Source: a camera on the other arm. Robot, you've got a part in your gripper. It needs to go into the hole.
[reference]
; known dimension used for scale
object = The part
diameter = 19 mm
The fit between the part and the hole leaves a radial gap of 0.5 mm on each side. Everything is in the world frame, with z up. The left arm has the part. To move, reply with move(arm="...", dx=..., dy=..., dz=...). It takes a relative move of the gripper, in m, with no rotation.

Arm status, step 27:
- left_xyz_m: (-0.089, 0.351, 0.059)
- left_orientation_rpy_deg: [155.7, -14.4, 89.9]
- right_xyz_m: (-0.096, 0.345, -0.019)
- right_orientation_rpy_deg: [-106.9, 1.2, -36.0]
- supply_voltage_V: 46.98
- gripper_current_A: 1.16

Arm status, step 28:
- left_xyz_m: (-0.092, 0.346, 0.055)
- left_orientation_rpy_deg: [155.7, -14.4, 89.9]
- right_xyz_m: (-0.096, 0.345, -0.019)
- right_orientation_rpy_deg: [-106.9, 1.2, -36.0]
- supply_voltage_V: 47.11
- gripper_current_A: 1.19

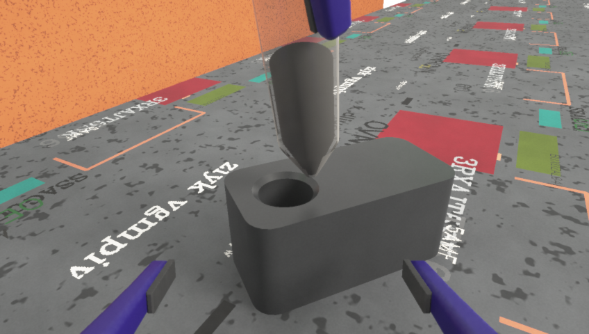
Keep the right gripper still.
move(arm="right", dx=0.000, dy=0.000, dz=0.000)
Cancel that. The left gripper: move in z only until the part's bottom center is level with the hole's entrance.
move(arm="left", dx=0.000, dy=0.000, dz=-0.008)
